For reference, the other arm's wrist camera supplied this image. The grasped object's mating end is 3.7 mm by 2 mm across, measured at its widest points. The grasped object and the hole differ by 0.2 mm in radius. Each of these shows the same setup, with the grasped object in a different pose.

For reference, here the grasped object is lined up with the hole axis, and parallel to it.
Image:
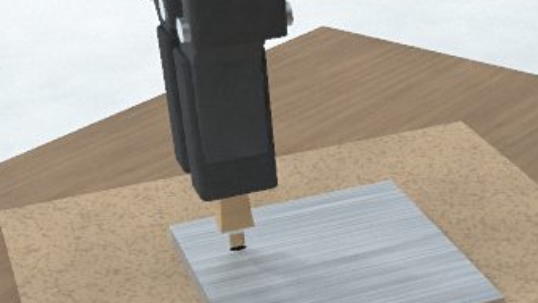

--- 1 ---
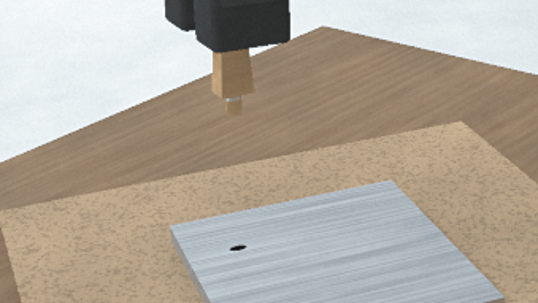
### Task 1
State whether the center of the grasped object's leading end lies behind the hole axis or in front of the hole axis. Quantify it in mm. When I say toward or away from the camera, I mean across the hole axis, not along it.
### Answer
0.5 mm in front

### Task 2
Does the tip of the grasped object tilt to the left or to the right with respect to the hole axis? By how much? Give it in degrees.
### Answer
3 degrees left

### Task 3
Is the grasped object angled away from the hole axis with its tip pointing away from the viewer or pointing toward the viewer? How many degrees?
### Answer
0 degrees
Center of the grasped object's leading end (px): (234,114)
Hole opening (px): (238,248)
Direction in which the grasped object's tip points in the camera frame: [-0.02, 0.81, 0.58]

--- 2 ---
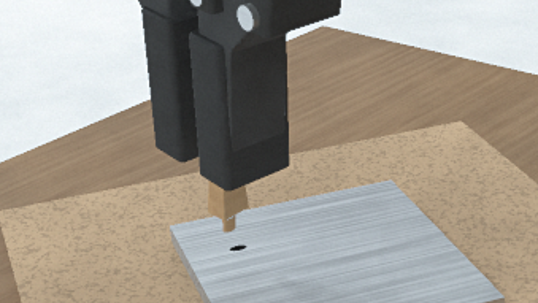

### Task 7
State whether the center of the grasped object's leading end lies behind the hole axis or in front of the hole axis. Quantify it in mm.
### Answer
6.5 mm in front

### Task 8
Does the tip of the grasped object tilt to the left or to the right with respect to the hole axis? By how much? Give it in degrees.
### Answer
3 degrees left

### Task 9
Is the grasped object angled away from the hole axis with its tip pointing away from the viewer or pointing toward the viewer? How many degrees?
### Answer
5 degrees away
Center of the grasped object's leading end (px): (229,229)
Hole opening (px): (238,248)
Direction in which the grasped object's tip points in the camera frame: [-0.03, 0.77, 0.64]

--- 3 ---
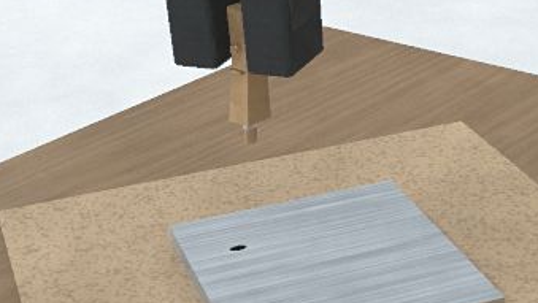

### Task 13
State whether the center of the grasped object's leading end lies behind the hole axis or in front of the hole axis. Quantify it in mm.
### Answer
7.1 mm in front

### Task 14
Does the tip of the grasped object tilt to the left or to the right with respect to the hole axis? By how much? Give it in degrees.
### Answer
5 degrees left

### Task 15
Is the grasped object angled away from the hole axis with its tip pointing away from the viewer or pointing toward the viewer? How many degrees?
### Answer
2 degrees toward
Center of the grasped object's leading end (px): (250,141)
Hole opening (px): (238,248)
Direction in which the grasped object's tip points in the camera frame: [-0.05, 0.84, 0.55]

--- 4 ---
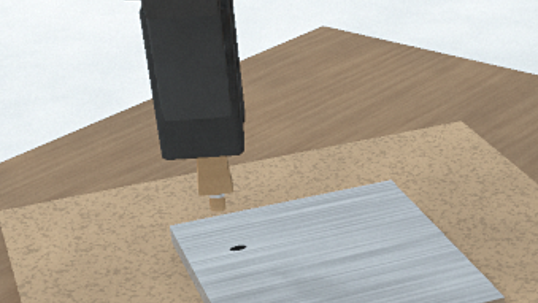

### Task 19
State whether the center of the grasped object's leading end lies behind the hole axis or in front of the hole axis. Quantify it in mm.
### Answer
0.8 mm in front

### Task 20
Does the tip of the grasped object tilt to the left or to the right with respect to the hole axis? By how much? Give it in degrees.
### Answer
0 degrees

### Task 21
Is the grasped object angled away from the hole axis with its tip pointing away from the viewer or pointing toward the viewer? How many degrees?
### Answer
0 degrees
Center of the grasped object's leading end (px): (218,209)
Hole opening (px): (238,248)
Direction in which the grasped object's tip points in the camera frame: [0.03, 0.81, 0.58]
